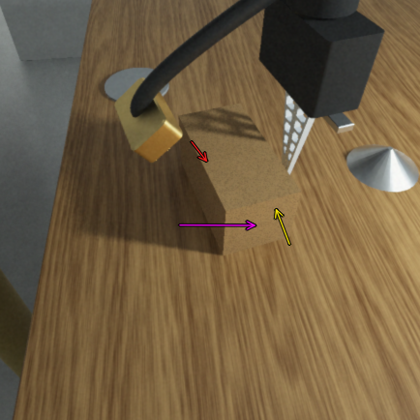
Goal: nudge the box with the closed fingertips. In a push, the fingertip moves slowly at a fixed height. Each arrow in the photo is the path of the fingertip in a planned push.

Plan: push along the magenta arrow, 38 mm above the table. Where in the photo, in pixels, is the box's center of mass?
[232, 174]

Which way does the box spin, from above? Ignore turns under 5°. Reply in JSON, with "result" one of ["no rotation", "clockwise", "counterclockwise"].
{"result": "counterclockwise"}
